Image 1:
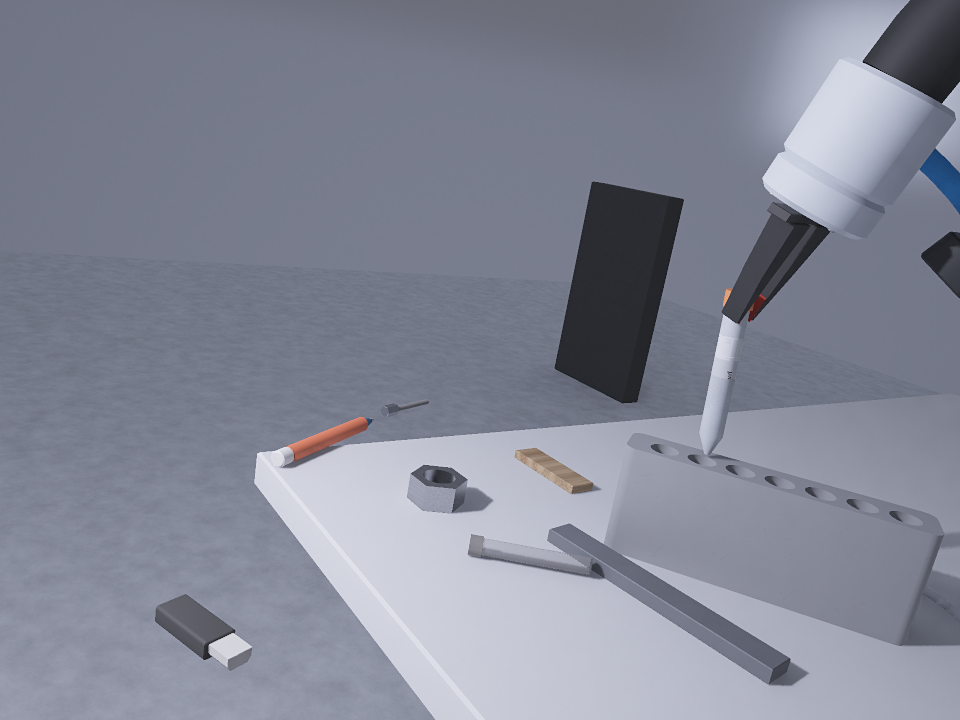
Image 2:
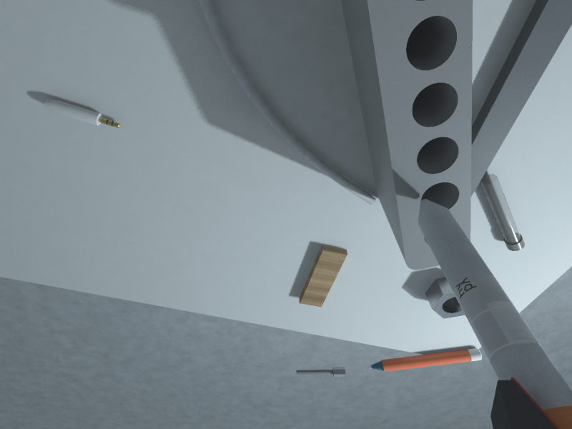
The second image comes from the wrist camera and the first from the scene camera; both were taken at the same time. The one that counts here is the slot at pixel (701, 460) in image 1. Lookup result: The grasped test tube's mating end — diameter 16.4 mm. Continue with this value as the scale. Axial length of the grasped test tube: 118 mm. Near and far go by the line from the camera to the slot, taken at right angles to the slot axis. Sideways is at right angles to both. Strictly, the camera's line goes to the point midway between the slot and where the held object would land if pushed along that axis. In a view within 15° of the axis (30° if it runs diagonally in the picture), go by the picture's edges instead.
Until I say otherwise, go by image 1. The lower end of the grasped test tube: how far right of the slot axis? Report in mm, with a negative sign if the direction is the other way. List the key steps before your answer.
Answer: Tip at (707, 453), slot at (701, 460)
Gap along the axis ≈ 2.5 mm
Pushed straight in, it lands at (706, 457)
Its miss has a component of 3.3 px right
Scale that way ≈ 1.48 px/mm
Offset = 3.3 / 1.48 = 2.2 mm
=> 2.2
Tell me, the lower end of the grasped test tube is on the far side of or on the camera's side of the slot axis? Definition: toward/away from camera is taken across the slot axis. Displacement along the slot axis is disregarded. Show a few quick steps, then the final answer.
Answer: Image 1: tip at (707, 453), slot at (701, 460)
Image 2: tip at (424, 202), slot at (439, 198)
Let g be the gap along the axis, d the offset away from image 1's camera, and s the offset to the right in image 1
s ≈ 2.2 mm
In image 1 it looks 5.3 mm out along the axis: 0.95 g + 0.32 d = 5.3
In image 2 it looks -7.6 mm across the axis (right is positive): -0.93 d + 0.37 s = -7.6
Solving: g = 2.5 mm, d = 9.0 mm
=> Far side
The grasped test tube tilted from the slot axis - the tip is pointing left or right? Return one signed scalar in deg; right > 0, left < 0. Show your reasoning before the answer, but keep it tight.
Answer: Tip at (707, 453)
50 mm back along its center line: (720, 387)
If it were straight, that would be at (724, 387)
The difference has a component of 3.4 px left
At about 1.5 px/mm, that's 3.4 / 1.5 = 2.3 mm
Its tail end leans asin(2.3 / 50) = 3° that way, so its tip points right
=> 3
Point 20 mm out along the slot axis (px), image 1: (708, 433)
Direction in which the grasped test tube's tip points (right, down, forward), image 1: [-0.12, 0.96, 0.25]
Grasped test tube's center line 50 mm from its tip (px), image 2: (465, 271)
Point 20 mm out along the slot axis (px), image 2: (455, 220)
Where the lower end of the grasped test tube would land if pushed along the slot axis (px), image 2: (422, 199)
